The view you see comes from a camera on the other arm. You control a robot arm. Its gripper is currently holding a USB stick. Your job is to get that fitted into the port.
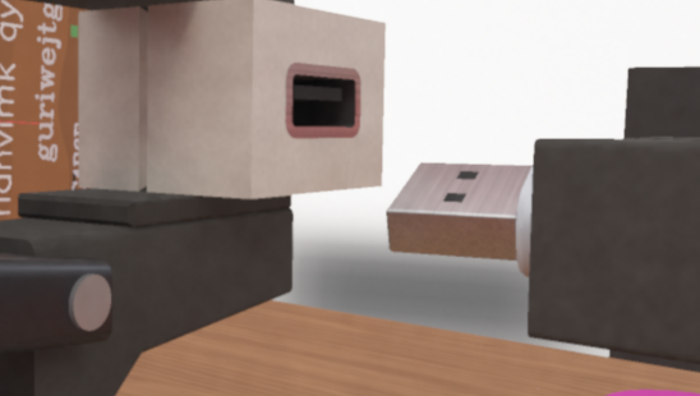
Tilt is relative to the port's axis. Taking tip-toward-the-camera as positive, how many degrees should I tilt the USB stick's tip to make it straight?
-10 degrees

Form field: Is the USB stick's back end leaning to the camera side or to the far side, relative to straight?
The back end leans 10° to the far side.

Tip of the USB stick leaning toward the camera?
Yes

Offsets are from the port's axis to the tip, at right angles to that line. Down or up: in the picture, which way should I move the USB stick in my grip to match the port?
up

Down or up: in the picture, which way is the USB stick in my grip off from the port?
down

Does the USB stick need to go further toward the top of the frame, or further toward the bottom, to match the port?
Further toward the top
